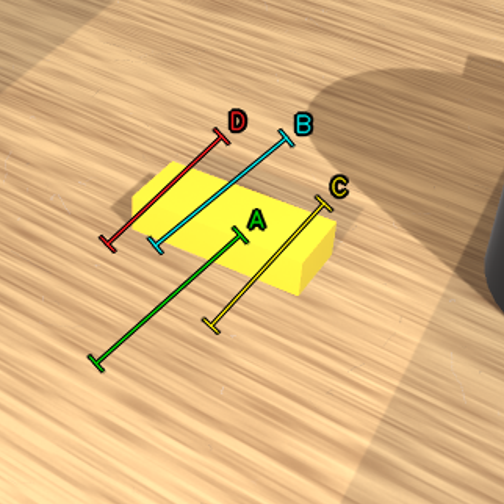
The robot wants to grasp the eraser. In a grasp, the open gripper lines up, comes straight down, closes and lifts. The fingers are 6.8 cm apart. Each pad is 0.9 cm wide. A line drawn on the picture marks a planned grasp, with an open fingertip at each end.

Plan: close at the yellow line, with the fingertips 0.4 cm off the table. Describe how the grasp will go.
It's held firmly, and lifts cleanly.
